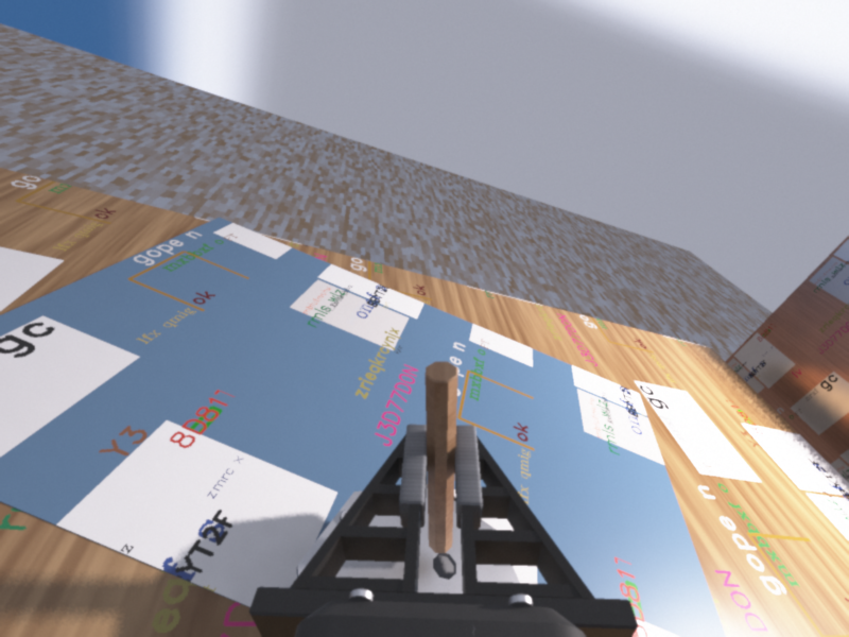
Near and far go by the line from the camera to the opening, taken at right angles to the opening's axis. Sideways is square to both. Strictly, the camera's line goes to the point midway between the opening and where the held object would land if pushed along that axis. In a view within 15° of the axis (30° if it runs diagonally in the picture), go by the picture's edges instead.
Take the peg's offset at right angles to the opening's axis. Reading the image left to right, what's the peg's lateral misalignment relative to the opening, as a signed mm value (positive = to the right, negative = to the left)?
-6.6 mm

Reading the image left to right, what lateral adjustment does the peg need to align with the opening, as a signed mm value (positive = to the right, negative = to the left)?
+6.6 mm

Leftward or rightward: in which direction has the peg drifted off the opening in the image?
Leftward

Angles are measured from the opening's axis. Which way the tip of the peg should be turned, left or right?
It should be turned to the left.

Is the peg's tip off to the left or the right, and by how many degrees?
The right, 17°
